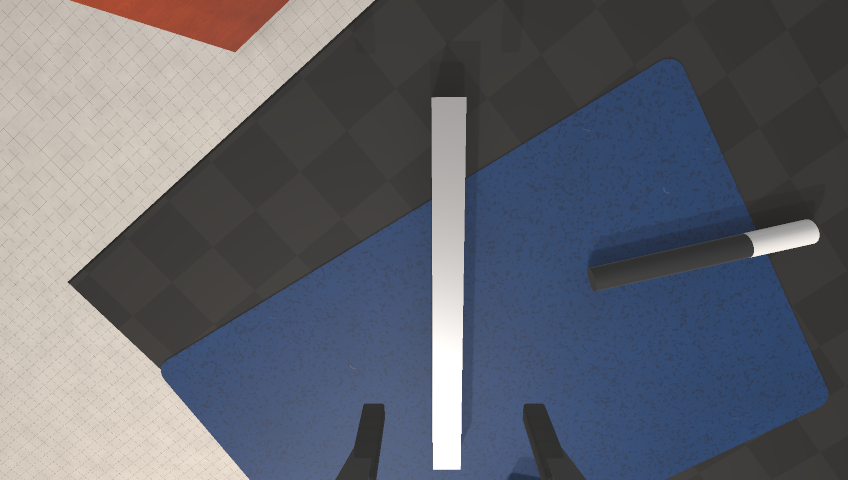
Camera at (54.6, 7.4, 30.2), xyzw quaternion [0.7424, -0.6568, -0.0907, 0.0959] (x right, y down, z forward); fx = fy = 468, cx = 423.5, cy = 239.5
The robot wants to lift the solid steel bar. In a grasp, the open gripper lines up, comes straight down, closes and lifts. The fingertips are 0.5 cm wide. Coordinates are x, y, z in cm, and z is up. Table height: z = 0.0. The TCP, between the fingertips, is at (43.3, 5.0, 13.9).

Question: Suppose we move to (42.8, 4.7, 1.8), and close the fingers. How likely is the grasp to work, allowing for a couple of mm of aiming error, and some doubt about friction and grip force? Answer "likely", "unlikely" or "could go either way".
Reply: could go either way

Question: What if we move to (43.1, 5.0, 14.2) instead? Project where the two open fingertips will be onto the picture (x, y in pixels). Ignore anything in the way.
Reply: (384, 421) and (524, 421)

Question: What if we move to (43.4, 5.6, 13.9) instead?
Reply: (370, 407) and (508, 408)

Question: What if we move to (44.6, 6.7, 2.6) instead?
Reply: (376, 279) and (464, 279)

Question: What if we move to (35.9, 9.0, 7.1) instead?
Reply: (313, 442) and (408, 442)

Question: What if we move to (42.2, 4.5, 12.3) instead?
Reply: (397, 413) and (522, 413)

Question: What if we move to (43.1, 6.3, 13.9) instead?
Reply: (352, 412) and (490, 413)

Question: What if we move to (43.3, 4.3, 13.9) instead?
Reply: (403, 413) and (541, 414)

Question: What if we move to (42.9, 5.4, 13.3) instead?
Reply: (376, 410) and (509, 411)
